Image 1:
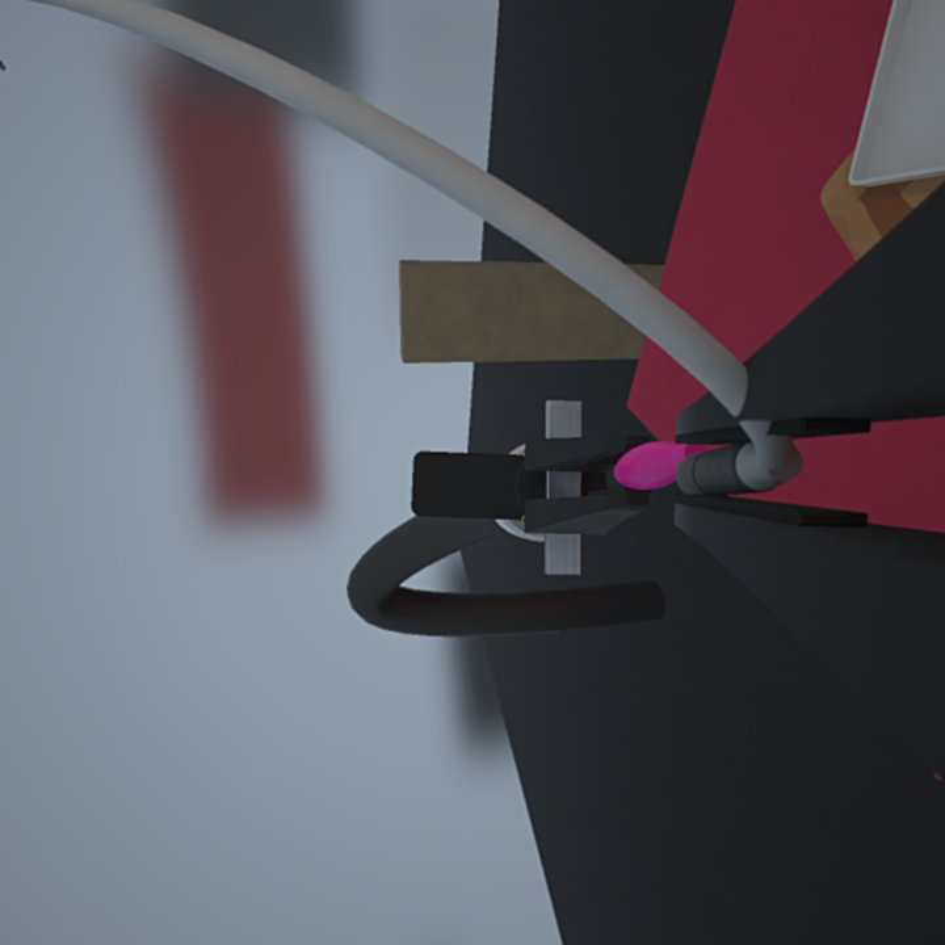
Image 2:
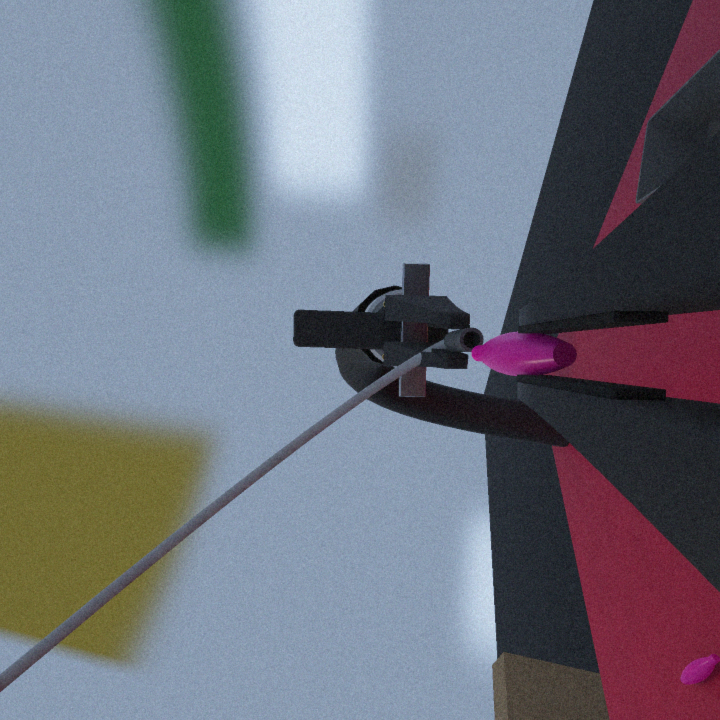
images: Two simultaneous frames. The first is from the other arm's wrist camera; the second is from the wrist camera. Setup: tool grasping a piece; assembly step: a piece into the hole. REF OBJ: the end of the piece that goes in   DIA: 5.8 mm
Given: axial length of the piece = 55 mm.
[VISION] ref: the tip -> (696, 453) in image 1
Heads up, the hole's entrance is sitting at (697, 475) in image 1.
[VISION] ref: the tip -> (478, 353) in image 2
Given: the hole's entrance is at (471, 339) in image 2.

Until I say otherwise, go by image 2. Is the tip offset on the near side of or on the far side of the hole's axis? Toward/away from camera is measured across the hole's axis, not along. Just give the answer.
far side
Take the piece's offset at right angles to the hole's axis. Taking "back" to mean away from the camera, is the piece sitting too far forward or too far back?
too far back
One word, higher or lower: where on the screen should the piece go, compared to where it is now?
higher
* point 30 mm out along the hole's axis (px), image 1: (648, 483)
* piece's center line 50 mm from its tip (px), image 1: (627, 472)
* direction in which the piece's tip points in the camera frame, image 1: [0.00, -0.08, -1.00]
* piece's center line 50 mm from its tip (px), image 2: (551, 354)
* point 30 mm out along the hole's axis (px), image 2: (504, 336)
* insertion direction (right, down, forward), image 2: [-0.04, -0.02, 1.00]
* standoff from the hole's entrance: 4 mm
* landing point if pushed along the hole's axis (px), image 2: (475, 353)
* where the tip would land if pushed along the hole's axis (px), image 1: (704, 451)
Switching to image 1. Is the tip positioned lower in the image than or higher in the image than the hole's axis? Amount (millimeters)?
higher, 5 mm
